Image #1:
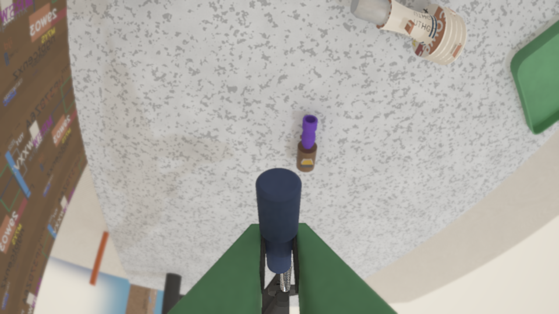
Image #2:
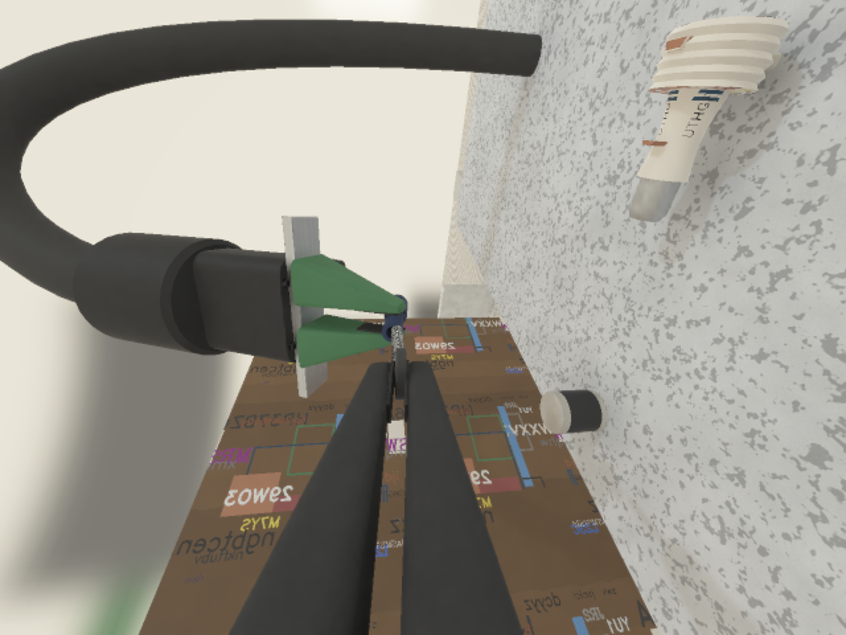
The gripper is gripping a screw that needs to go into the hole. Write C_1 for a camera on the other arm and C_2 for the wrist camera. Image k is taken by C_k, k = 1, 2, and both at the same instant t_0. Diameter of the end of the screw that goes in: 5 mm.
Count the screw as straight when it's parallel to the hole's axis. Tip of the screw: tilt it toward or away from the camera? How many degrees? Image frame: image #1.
Away, 4.6°

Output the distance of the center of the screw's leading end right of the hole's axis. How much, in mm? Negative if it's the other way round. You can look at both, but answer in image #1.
3

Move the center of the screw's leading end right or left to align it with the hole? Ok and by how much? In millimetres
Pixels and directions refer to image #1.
3 mm left

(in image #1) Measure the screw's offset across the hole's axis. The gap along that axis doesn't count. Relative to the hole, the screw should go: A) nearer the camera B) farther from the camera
A

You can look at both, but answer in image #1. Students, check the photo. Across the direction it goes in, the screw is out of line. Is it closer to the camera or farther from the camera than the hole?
Farther
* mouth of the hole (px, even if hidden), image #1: [278, 263]
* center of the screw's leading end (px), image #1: [286, 262]
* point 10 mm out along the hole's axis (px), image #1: [279, 273]
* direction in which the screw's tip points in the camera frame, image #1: [0.01, -0.69, -0.72]
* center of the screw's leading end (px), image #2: [396, 330]
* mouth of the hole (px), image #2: [392, 332]
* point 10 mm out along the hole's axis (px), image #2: [390, 341]
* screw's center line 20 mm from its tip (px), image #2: [398, 348]
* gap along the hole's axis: 4 mm
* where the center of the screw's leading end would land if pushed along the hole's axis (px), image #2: [397, 326]
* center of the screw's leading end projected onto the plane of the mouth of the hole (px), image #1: [286, 257]
